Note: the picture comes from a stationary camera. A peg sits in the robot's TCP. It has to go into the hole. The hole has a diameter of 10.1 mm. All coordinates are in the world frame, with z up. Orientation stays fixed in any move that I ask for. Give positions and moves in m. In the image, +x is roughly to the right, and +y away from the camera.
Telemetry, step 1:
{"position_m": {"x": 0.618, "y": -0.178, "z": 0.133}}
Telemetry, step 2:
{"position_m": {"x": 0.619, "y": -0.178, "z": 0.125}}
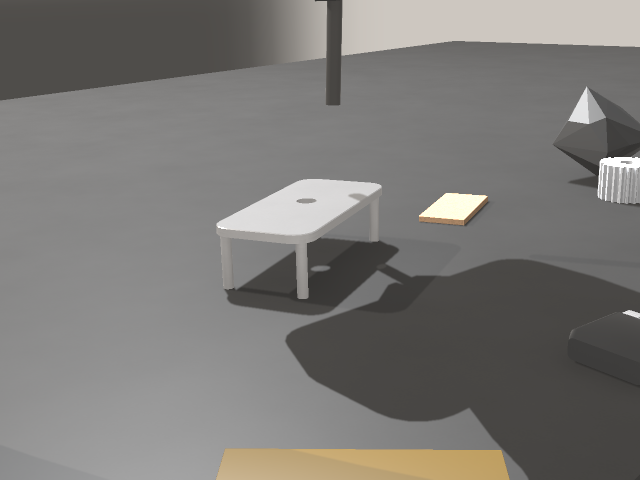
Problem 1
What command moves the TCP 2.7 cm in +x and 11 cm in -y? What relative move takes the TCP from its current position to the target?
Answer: {"x": 0.027, "y": -0.110, "z": 0.000}
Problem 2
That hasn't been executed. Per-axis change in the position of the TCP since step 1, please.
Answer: {"x": 0.001, "y": 0.000, "z": -0.008}
